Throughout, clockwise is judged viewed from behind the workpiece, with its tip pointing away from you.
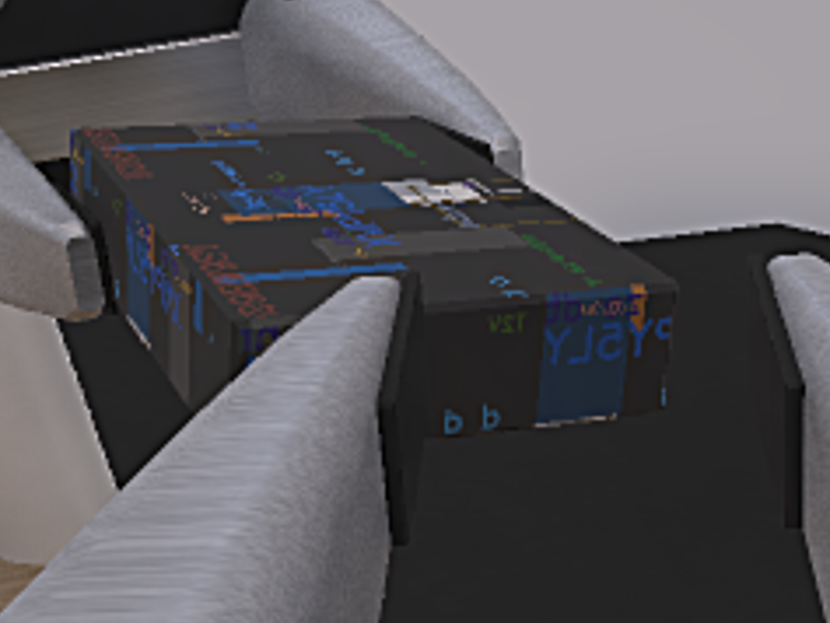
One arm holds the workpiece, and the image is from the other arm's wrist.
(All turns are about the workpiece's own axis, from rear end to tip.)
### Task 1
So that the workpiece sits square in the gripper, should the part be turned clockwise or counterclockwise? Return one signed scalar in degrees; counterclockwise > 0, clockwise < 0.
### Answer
-8
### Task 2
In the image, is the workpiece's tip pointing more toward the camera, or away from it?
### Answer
Toward
